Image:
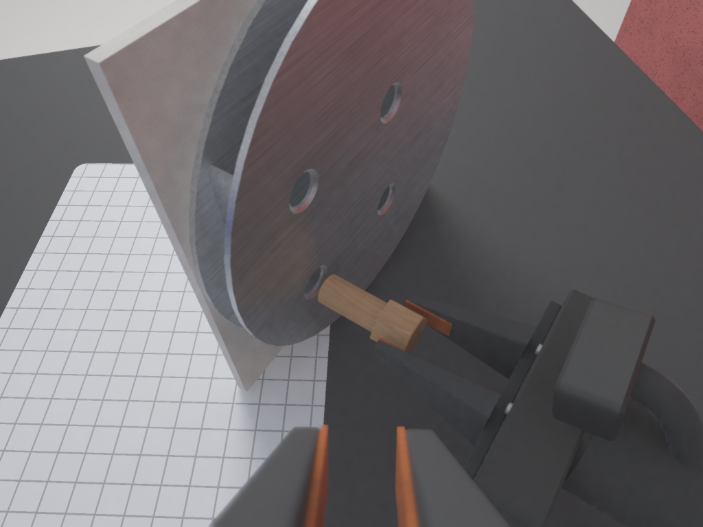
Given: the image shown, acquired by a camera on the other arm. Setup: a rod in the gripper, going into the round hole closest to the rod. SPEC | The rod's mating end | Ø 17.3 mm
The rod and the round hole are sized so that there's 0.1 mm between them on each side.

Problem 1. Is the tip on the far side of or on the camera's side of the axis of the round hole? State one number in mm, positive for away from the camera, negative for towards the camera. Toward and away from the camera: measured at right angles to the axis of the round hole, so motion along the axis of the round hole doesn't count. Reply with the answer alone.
-0.1

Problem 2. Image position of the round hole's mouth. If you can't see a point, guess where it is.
(316, 282)

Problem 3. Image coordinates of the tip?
(327, 288)

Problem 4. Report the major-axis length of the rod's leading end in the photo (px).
32

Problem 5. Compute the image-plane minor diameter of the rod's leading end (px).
11

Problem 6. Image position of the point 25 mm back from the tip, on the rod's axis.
(365, 309)

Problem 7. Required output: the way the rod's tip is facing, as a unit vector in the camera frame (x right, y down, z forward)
[-0.83, -0.44, 0.35]

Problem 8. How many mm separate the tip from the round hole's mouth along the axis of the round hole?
7.3 mm

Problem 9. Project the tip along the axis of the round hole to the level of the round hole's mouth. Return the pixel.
(316, 282)
